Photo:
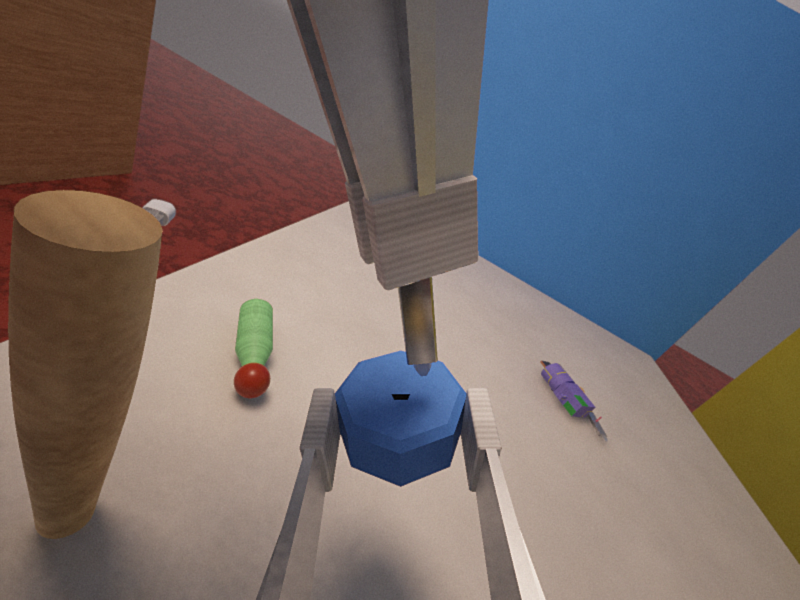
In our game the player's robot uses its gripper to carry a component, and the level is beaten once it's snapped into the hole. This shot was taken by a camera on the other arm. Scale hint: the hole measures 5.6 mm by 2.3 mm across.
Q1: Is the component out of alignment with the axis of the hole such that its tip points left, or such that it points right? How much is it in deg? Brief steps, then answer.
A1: Tip at [423, 375]
20 mm back along its center line: [417, 315]
If it were straight, that would be at [426, 315]
The difference has a component of 8.3 px left
At about 4.01 px/mm, that's 8.3 / 4.01 = 2.1 mm
Its rear end leans asin(2.1 / 20) = 6° that way, so its tip points right
Final answer: Right, 6°

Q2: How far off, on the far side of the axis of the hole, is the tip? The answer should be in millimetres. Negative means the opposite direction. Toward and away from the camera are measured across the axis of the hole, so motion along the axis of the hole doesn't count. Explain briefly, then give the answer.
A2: Tip at [423, 375], hole at [400, 397]
Gap along the axis ≈ 8.1 mm
Pushed straight in, it lands at [422, 396]
Its miss has a component of 1.7 px to the far side
Scale that way ≈ 2.64 px/mm
Offset = 1.7 / 2.64 = 0.6 mm
Final answer: 0.6

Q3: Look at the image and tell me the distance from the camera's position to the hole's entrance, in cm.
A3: 10.9 cm

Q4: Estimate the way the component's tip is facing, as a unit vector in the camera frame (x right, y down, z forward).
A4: [0.10, 0.86, 0.49]

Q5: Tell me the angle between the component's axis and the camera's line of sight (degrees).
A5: 46°
